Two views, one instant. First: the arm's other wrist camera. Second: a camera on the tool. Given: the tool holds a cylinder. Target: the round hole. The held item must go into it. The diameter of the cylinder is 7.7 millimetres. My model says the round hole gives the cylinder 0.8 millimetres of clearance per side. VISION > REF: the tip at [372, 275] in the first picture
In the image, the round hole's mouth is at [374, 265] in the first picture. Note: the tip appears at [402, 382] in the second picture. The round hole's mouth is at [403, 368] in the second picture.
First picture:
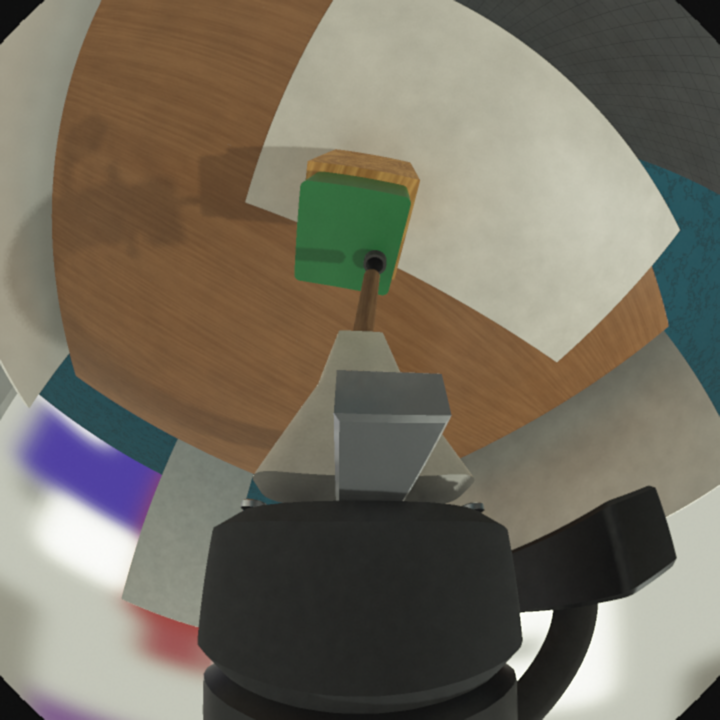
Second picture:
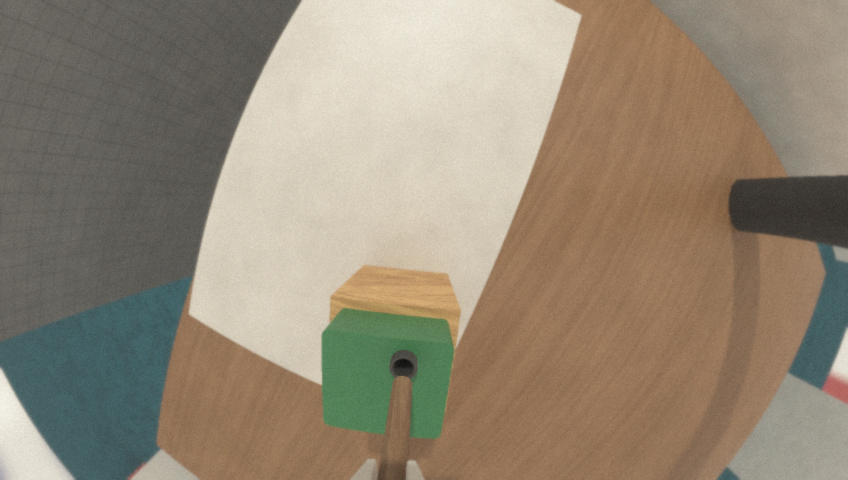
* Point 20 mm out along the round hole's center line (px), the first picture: [372, 283]
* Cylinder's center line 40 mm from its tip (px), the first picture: [364, 325]
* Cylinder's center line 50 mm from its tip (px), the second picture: [392, 476]
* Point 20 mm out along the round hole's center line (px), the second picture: [400, 393]
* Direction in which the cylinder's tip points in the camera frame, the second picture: [-0.01, -0.11, 0.99]
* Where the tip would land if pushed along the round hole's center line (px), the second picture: [404, 369]
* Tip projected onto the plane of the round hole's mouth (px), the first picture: [373, 265]
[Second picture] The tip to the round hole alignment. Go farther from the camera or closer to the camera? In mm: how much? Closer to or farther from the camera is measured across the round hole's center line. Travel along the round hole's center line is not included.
Closer, 0.7 mm
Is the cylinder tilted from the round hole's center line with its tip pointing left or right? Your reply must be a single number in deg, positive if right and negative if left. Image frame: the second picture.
0
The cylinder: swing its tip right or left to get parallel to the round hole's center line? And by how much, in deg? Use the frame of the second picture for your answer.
0 degrees
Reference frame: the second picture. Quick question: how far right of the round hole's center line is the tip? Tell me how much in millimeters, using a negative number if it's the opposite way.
0.4
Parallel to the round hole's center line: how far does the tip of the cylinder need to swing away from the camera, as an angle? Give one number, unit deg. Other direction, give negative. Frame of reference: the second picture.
1
